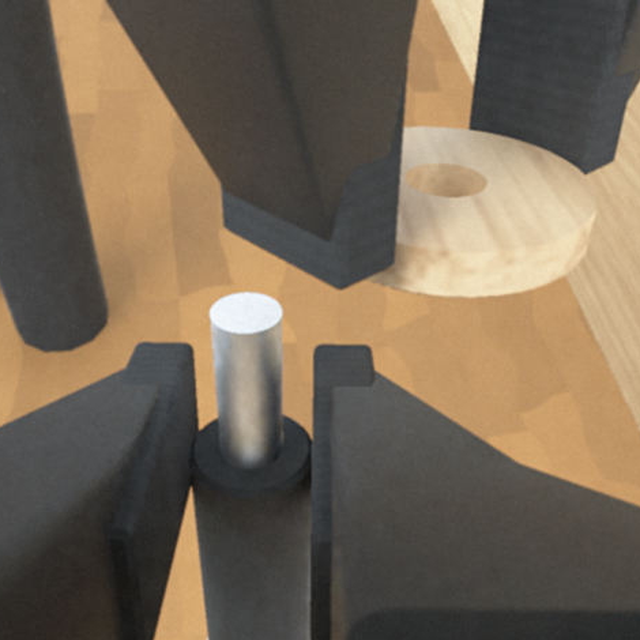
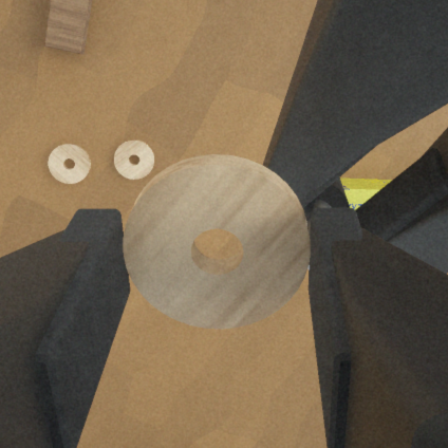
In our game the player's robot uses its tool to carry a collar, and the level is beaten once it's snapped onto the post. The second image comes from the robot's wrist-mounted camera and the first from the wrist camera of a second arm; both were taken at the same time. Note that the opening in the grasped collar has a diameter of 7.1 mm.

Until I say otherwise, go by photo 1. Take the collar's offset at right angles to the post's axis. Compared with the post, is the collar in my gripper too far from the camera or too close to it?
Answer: It's too far from the camera.
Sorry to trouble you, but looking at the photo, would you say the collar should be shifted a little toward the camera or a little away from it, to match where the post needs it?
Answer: toward
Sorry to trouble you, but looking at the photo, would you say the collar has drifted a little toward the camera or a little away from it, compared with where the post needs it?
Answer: away
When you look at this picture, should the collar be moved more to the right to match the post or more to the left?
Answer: left
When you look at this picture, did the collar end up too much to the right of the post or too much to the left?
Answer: right
